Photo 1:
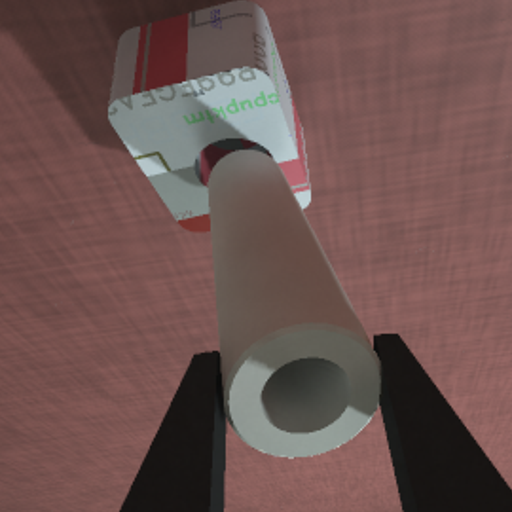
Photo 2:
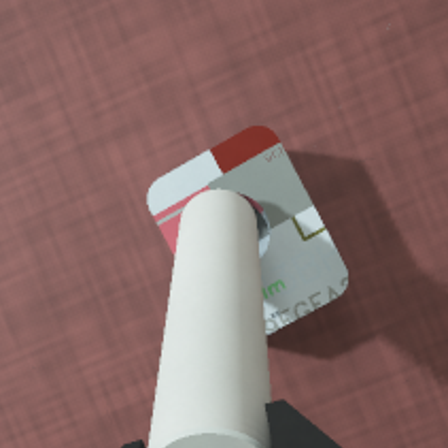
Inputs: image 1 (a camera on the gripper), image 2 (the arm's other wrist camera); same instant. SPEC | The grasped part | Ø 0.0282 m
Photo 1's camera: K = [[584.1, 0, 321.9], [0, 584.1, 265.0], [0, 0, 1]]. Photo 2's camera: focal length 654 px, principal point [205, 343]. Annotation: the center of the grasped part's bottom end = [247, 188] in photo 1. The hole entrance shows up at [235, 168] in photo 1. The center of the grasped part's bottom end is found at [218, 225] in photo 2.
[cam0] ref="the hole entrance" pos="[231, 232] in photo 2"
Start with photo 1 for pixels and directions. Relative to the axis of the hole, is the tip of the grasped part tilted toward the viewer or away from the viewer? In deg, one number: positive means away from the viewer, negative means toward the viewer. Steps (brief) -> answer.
If it were straight, the grasped part would be seen about 47° from end-on
It's seen about 17° from end-on
Its back end leans 47 - 17 = 30° toward the viewer, so its tip points away from the viewer
=> 30

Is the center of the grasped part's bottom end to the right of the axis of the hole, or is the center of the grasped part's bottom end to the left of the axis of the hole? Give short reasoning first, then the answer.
Tip at [247, 188], hole at [235, 168]
Gap along the axis ≈ 7.3 mm
Pushed straight in, it lands at [246, 173]
Its miss has a component of 11.0 px to the right
Scale that way ≈ 2.75 px/mm
Offset = 11.0 / 2.75 = 4.0 mm
=> right

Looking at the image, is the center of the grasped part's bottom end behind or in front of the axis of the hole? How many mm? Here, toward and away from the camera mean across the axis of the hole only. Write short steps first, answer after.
Tip at [247, 188], hole at [235, 168]
Gap along the axis ≈ 7.3 mm
Pushed straight in, it lands at [246, 173]
Its miss has a component of 5.1 px away from the viewer
Scale that way ≈ 1.93 px/mm
Offset = 5.1 / 1.93 = 2.6 mm
=> behind, 2.6 mm

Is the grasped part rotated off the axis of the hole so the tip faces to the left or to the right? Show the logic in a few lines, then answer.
Tip at [247, 188]
50 mm back along its center line: [261, 238]
If it were straight, that would be at [252, 306]
The difference has a component of 10.4 px to the right
At about 3.36 px/mm, that's 10.4 / 3.36 = 3.1 mm
Its back end leans asin(3.1 / 50) = 4° that way, so its tip points to the left
=> left

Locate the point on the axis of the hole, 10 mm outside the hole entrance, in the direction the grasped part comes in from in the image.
[236, 188]

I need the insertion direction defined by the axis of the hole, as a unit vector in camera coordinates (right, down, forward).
[-0.11, -0.82, 0.57]

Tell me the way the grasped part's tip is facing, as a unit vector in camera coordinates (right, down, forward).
[-0.20, -0.41, 0.89]

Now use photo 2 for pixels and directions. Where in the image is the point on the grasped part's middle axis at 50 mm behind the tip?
[216, 296]

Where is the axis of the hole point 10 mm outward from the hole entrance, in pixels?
[230, 230]

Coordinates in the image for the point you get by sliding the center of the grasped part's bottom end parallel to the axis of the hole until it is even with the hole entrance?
[219, 227]

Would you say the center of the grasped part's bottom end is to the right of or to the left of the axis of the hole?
left

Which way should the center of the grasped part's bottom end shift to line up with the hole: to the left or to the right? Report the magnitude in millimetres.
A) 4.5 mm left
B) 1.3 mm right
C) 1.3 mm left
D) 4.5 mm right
D

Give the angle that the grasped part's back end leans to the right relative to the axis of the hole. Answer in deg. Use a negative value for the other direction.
2

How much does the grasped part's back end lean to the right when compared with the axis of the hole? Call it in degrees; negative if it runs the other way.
2
